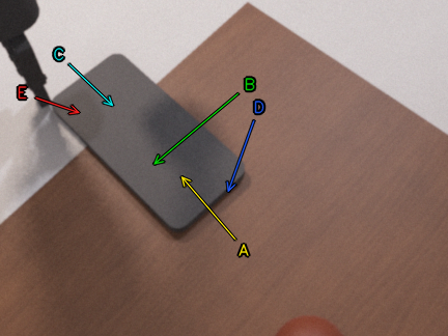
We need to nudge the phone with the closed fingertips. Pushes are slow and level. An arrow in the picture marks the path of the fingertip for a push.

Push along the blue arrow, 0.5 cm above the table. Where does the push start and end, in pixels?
From (253, 120) to (228, 190)

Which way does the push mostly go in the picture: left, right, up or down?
down

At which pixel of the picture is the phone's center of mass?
(145, 136)

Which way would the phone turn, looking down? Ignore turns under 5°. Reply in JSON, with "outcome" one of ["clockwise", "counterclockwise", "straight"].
{"outcome": "clockwise"}
